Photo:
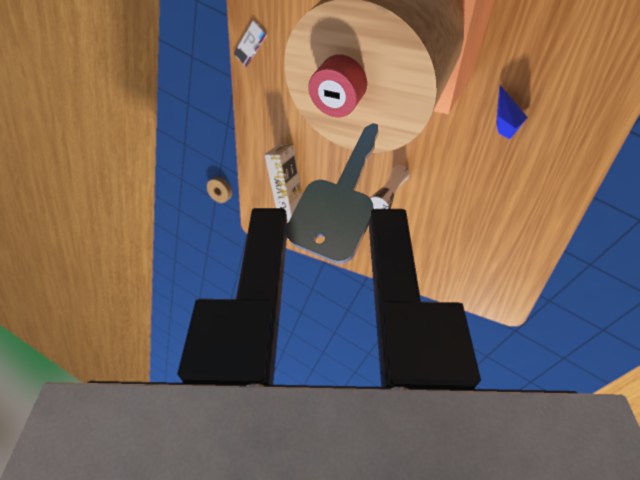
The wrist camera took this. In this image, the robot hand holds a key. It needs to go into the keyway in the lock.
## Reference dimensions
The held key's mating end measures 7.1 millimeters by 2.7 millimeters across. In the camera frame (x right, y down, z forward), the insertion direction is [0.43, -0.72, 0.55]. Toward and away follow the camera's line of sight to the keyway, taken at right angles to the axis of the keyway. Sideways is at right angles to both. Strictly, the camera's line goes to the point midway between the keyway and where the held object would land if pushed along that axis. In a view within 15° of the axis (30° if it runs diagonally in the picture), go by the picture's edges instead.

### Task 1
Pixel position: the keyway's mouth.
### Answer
(331, 94)

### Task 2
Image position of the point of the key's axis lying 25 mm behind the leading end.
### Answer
(350, 178)

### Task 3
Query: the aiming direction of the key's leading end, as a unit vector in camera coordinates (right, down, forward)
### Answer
[0.43, -0.88, 0.22]

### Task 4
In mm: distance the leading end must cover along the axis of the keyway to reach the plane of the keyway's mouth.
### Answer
14.9 mm

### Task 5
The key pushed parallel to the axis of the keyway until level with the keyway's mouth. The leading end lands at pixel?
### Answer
(388, 105)

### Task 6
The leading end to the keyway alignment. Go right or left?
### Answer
left

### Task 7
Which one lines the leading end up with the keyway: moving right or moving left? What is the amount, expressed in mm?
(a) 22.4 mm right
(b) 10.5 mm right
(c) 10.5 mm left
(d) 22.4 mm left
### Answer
d

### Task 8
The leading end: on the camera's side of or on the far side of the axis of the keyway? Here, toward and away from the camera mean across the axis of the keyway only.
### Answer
camera's side

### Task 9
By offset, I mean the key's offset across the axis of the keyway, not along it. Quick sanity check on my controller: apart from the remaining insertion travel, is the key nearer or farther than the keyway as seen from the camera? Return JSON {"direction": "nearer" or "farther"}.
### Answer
{"direction": "nearer"}

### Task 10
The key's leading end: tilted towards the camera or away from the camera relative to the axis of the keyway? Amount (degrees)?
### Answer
20° towards

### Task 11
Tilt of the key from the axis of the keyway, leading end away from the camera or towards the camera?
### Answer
towards
